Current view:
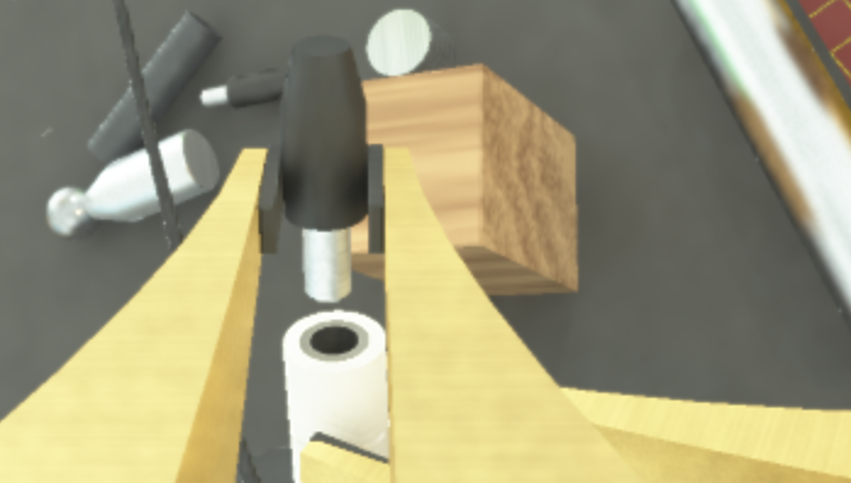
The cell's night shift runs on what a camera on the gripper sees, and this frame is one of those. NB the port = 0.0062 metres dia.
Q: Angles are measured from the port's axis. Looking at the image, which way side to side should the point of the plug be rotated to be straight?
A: Right
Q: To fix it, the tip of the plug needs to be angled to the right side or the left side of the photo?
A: It needs to be angled to the right side.
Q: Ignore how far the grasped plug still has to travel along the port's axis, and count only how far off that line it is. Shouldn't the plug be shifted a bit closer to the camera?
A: No
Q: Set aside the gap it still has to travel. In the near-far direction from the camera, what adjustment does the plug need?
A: Move it farther from the camera.
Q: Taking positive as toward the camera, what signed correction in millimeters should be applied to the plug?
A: -5.3 mm
